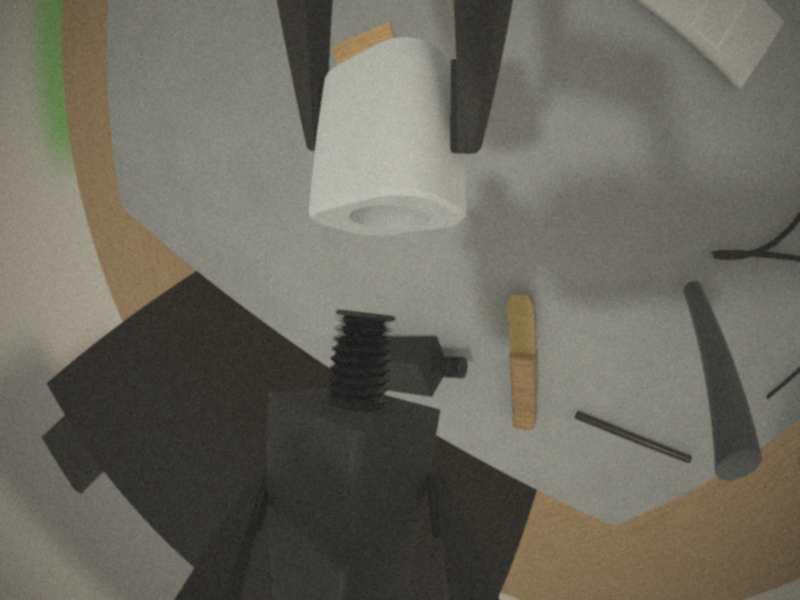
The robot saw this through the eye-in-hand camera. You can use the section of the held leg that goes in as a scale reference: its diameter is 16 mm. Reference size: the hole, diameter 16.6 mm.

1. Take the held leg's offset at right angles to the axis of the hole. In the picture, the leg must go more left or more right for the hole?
More right
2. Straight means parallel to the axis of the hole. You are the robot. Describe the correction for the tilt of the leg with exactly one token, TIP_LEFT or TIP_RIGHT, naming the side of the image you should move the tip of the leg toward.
TIP_LEFT
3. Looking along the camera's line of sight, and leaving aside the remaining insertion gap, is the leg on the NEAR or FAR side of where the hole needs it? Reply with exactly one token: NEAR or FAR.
FAR
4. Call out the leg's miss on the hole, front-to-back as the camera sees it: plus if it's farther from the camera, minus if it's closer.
+20.8 mm
